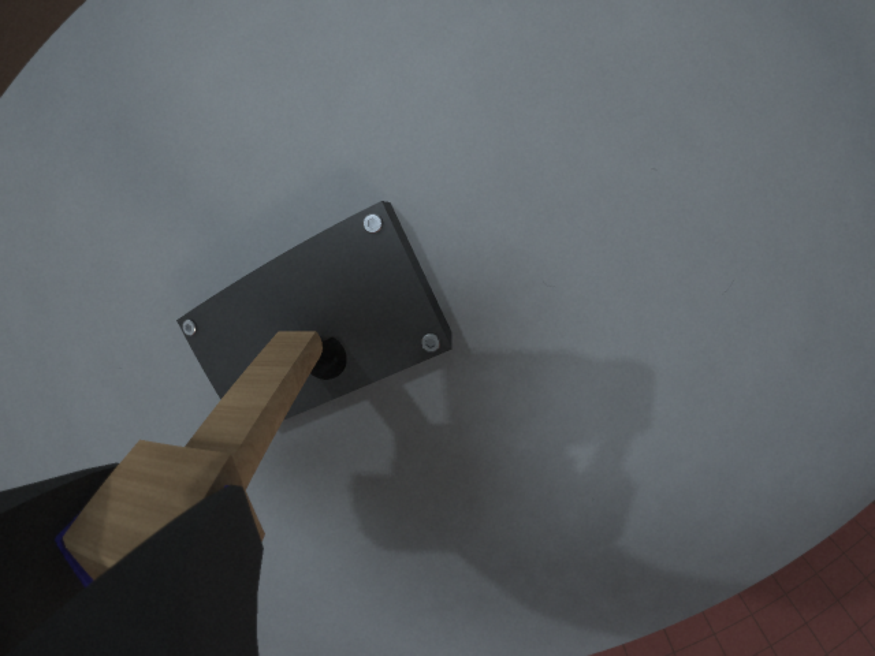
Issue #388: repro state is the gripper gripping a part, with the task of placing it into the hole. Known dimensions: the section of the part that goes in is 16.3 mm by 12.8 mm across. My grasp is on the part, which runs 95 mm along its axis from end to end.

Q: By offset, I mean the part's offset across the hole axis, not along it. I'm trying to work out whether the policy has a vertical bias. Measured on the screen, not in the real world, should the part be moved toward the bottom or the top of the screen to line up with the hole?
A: Bottom
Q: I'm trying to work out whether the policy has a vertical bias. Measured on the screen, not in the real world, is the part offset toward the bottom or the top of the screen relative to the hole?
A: Top
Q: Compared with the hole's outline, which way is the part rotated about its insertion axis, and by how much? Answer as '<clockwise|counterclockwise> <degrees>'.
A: clockwise 24
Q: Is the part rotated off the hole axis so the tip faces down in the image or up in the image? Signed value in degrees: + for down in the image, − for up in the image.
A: -8
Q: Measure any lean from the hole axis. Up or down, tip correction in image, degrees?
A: Down 8°
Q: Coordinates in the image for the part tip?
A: (299,344)
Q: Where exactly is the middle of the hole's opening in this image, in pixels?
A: (323,357)
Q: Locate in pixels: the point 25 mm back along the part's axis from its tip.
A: (270,383)
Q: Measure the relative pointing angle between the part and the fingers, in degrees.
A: 8
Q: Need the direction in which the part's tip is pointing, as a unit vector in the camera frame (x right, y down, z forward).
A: [0.01, -0.41, 0.91]
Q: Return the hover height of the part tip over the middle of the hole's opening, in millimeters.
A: 10.9
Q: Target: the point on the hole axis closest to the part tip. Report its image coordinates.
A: (314,368)
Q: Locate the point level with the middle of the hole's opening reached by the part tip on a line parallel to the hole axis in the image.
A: (309,334)
